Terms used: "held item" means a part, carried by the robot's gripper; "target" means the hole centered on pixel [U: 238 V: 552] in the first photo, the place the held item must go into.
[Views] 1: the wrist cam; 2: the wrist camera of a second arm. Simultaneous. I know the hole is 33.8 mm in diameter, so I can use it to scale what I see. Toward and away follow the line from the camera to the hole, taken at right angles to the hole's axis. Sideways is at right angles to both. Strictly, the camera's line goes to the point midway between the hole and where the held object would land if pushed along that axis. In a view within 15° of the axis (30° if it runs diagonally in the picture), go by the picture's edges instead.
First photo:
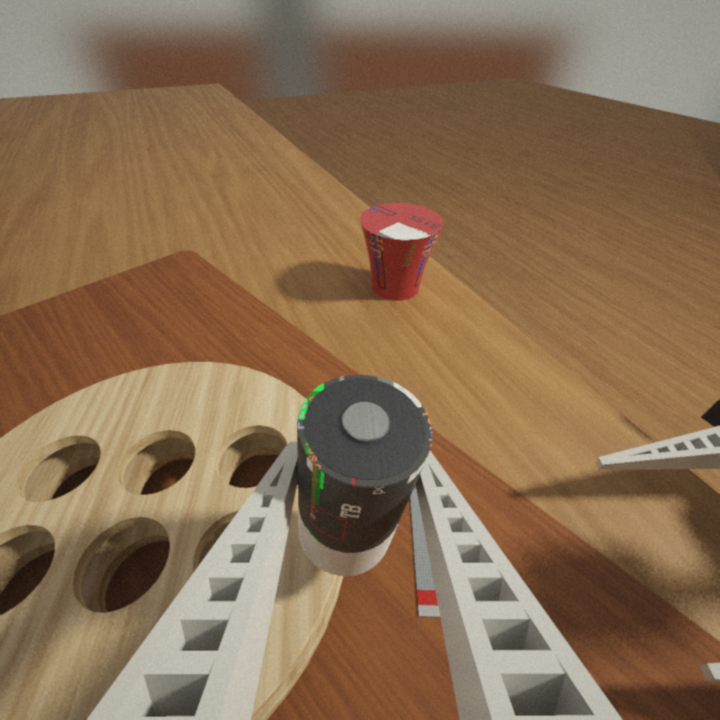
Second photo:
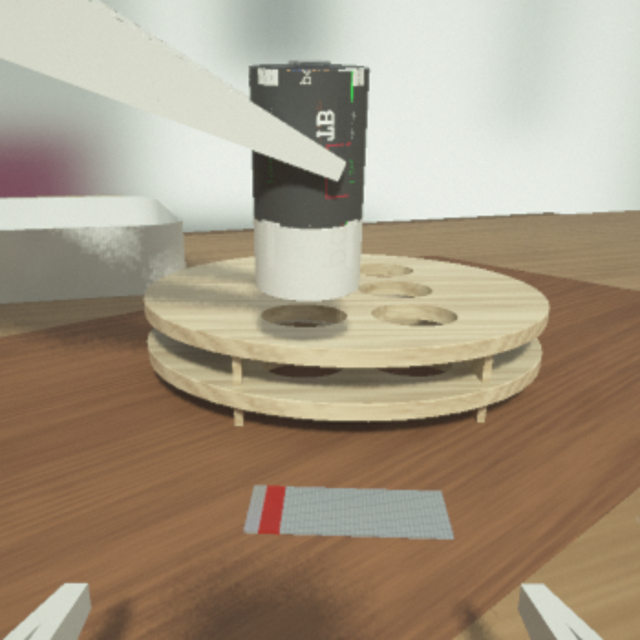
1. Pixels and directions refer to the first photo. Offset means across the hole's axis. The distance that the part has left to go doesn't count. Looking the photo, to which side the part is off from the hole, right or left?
Right

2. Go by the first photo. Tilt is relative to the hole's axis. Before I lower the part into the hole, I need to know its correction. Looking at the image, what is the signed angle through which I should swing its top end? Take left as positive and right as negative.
5.2°

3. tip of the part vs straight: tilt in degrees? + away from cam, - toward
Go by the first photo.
+2.4°
